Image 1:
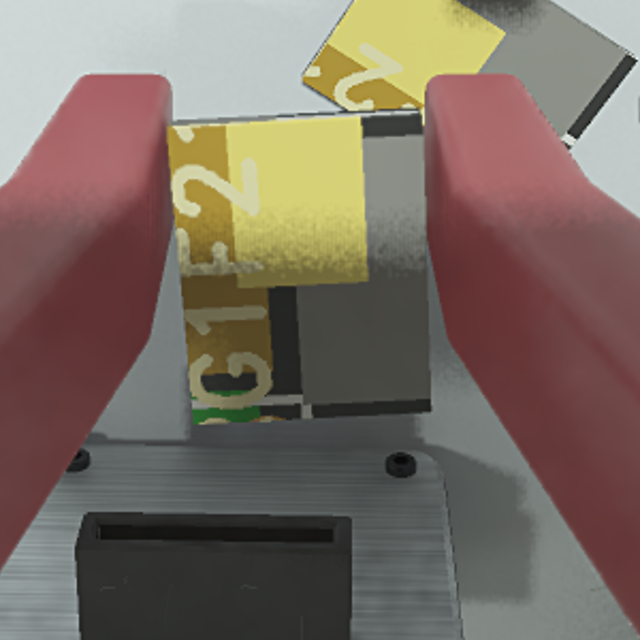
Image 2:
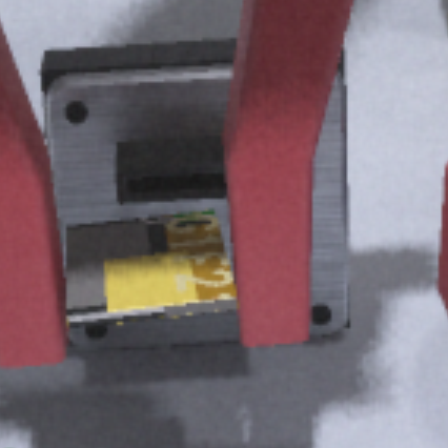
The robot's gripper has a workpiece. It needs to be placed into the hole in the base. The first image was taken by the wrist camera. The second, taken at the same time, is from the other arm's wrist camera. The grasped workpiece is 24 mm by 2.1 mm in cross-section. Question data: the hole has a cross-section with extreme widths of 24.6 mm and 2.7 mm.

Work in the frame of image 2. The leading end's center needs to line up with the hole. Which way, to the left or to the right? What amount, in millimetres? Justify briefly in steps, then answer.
Leading end at [140, 223], hole at [200, 182]
Gap along the axis ≈ 13.2 mm
Pushed straight in, it lands at [141, 192]
Its miss has a component of 59.1 px to the left
Scale that way ≈ 5.93 px/mm
Offset = 59.1 / 5.93 = 10.0 mm
Final answer: Right, 10.0 mm
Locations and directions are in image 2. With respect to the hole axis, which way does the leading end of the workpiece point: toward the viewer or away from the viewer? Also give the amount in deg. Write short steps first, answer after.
If it were straight, the workpiece would be seen about 23° from end-on
It's seen about 23° from end-on
Its back end leans 23 - 23 = 0°
Final answer: 0°
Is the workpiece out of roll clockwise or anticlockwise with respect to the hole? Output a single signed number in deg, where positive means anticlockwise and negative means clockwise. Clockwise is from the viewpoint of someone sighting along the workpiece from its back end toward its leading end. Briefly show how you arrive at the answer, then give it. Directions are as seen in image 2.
Across its leading end, its midline runs from [66, 231] to [215, 215]
Matched to the hole, that would run from [66, 229] to [215, 216]
So it's rolled about 2° anticlockwise
Final answer: 2
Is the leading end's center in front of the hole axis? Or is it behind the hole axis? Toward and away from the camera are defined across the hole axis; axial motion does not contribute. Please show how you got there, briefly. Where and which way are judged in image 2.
Image 2: leading end at [140, 223], hole at [200, 182]
Image 1: leading end at [312, 414], hole at [215, 530]
Let g be the gap along the axis, d the offset away from image 2's camera, and s the offset to the right in image 2
s ≈ -10.0 mm
In image 2 it looks 5.6 mm out along the axis: 0.37 g + 0.93 d + 0.05 s = 5.6
In image 1 it looks 10.9 mm out along the axis: 0.82 g + 0.57 d + 0.07 s = 10.9
Solving: g = 13.3 mm, d = 1.3 mm
Final answer: Behind
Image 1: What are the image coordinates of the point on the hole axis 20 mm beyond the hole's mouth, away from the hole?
[211, 358]
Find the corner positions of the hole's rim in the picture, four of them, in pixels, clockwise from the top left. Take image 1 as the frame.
[99, 520], [333, 524], [333, 539], [95, 535]
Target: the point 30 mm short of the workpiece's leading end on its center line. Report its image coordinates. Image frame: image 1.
[295, 136]
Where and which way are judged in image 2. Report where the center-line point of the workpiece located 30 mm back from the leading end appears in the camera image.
[151, 306]
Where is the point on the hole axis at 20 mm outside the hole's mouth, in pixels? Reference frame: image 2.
[204, 229]
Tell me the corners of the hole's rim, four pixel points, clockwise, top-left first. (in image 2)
[126, 179], [272, 170], [273, 185], [127, 194]
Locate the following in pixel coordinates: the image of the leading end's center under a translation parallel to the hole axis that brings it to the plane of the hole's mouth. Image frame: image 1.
[312, 524]
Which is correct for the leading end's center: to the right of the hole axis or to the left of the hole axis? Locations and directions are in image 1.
Right
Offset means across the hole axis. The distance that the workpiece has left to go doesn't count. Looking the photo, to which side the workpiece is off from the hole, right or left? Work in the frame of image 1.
Right
